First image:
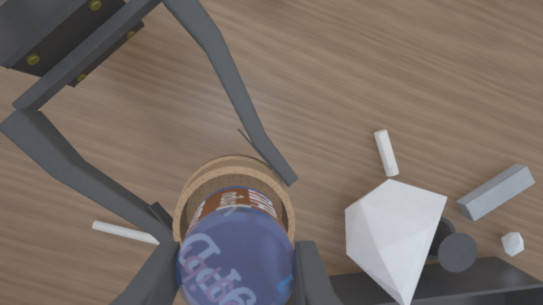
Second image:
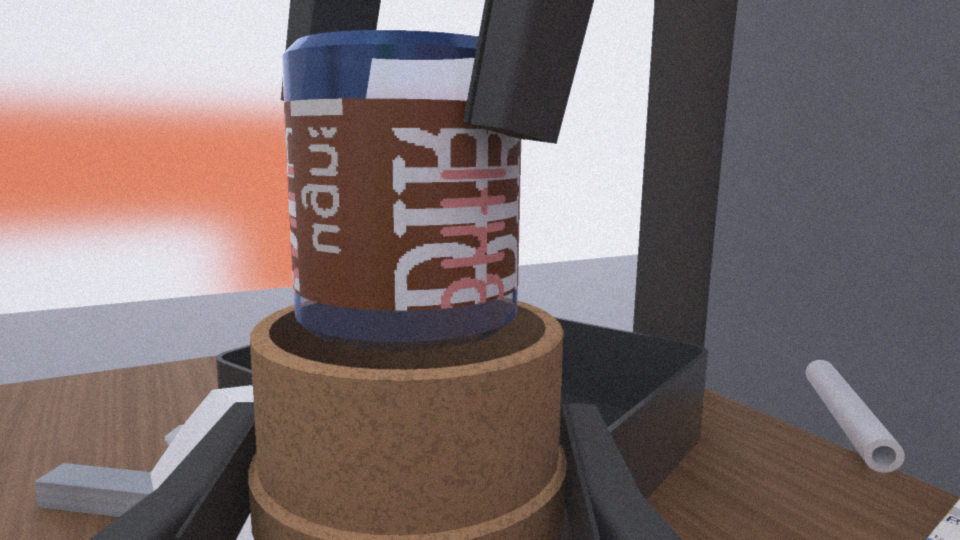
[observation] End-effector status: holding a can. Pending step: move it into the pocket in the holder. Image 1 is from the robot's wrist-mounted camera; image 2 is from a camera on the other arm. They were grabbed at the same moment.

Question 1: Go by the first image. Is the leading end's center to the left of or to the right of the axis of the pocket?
Right
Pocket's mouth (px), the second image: (410,322)
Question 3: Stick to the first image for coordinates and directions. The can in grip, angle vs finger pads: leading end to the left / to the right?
Left
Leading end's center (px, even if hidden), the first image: (237,228)
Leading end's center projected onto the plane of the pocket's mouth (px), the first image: (237,228)
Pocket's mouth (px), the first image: (234,227)
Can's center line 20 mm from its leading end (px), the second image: (406,200)
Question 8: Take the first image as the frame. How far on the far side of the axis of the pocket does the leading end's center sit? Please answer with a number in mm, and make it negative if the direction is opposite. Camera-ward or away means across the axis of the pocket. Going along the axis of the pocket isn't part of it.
0.4
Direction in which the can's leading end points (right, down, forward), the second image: [-0.01, 0.98, 0.20]
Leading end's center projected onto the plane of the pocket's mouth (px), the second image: (408,321)
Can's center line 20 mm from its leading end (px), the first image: (237,245)
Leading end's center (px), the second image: (408,319)
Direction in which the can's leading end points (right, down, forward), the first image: [-0.09, -0.11, 0.99]
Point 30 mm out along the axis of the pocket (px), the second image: (408,138)
